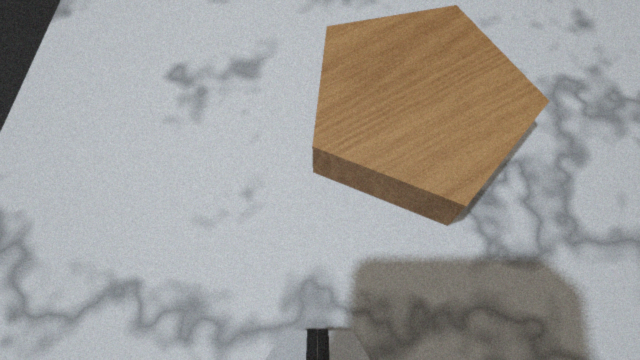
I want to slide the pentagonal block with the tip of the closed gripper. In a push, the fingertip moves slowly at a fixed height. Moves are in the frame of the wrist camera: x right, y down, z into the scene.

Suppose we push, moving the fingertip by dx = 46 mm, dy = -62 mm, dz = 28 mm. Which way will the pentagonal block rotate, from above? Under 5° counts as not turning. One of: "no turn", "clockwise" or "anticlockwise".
anticlockwise

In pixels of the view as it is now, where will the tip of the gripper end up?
(471, 109)

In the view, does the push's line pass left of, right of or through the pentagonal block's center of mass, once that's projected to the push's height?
Right of it
